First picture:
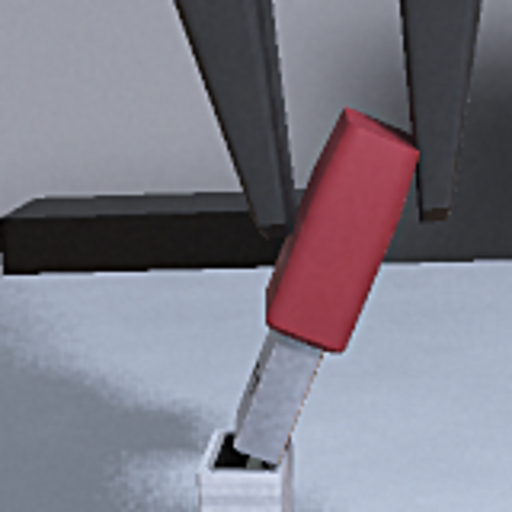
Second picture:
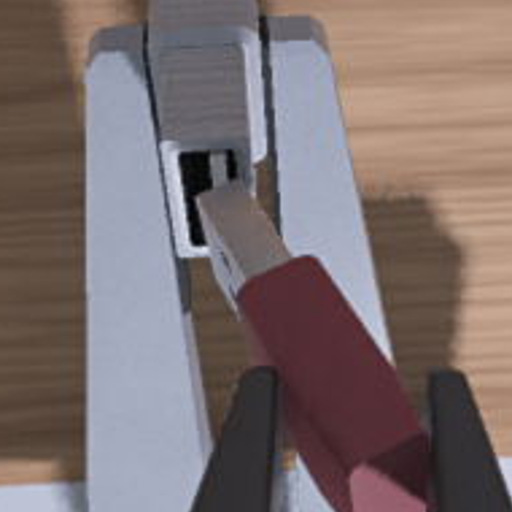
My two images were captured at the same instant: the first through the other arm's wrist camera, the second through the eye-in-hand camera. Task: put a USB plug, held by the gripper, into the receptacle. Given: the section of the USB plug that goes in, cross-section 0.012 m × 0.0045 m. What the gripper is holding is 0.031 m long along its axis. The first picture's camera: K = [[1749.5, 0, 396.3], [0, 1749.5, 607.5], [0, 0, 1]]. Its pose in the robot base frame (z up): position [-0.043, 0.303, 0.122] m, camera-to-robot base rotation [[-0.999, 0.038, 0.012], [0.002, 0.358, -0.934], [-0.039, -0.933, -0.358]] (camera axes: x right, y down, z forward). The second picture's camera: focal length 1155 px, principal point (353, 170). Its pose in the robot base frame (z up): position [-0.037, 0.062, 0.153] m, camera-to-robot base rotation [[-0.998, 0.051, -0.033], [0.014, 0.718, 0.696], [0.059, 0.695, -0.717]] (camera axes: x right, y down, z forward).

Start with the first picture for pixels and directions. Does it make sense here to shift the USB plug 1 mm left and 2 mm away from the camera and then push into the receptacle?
Not yet. Tilt the USB plug's back end 23° left and 2° away from the camera, pivoting on its tip. Twist it 5° clockwise, as seen from its back end. Then make that move, and guide it straight in.

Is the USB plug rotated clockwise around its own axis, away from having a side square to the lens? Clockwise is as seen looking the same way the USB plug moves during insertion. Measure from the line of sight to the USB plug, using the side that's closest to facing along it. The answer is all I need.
no

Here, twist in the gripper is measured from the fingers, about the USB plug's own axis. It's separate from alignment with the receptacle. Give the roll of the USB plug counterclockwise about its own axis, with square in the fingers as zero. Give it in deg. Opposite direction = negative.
5
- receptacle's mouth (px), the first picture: (246, 451)
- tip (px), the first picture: (256, 439)
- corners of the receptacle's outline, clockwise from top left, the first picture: (226, 433), (278, 434), (267, 470), (212, 469)
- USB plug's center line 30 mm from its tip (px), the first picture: (376, 142)
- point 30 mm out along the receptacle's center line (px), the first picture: (236, 133)
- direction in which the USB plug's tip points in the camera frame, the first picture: [-0.39, 0.86, 0.33]
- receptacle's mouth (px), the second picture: (211, 199)
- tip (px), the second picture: (227, 228)
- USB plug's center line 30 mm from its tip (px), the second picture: (384, 479)
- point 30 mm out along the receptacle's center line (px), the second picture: (217, 485)
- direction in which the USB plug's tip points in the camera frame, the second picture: [-0.48, -0.61, 0.63]
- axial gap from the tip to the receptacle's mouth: 2 mm
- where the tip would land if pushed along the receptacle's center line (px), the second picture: (226, 214)
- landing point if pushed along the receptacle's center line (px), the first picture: (256, 457)

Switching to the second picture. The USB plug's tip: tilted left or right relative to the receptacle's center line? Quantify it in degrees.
left, 23°
